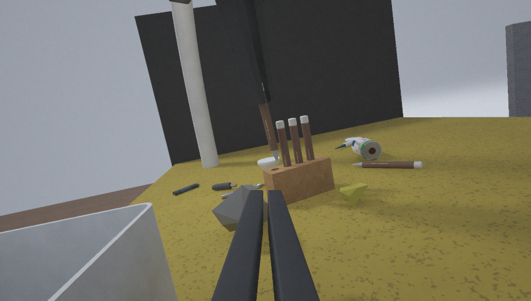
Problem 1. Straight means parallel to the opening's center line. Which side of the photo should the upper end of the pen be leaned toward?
The right.
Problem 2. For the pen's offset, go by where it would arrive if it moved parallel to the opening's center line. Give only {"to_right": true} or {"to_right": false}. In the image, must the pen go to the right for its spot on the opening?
{"to_right": false}
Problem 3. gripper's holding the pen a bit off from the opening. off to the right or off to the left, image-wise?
to the right
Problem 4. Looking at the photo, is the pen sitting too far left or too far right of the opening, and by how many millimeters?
Too far right, 4.3 mm
